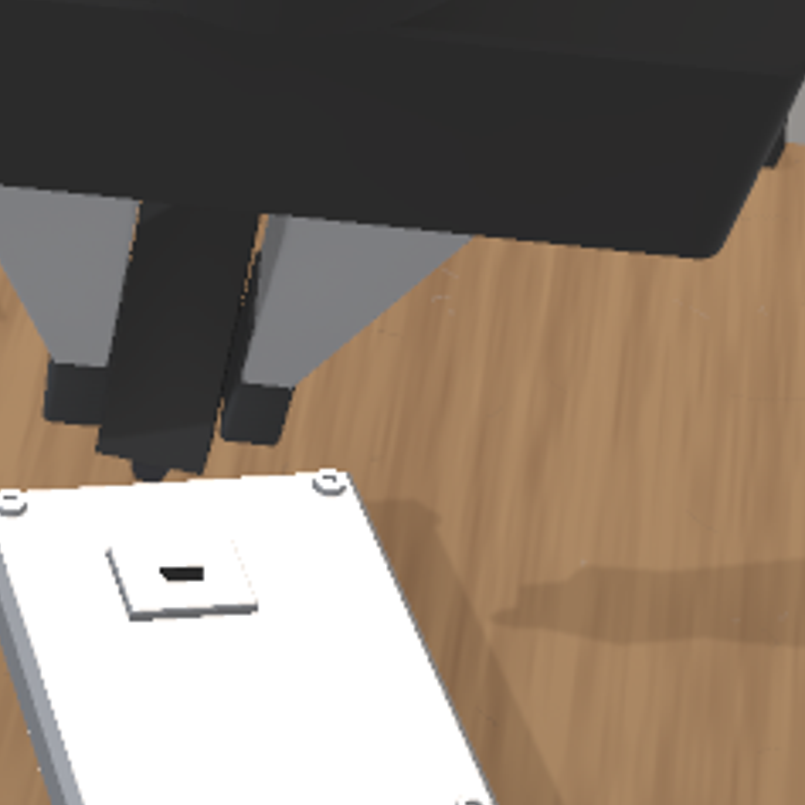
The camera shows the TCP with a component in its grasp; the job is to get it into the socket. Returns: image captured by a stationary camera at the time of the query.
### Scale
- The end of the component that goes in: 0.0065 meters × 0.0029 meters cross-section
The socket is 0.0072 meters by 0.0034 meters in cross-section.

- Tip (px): (147, 478)
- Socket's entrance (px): (182, 574)
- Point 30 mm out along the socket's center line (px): (212, 415)
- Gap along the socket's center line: 23.6 mm
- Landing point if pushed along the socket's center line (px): (126, 602)
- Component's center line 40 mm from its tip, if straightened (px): (187, 247)

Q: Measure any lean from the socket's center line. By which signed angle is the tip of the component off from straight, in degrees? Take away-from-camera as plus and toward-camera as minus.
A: -2°

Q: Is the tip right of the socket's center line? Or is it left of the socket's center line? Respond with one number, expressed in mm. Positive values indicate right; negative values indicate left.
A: -7.7

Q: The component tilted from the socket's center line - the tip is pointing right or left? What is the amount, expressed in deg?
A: Left, 1°

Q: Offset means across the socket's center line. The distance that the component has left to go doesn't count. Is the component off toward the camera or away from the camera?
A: toward the camera

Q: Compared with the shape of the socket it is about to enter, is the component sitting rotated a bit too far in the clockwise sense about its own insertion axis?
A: Yes

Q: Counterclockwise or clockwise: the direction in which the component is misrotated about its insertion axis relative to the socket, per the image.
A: clockwise
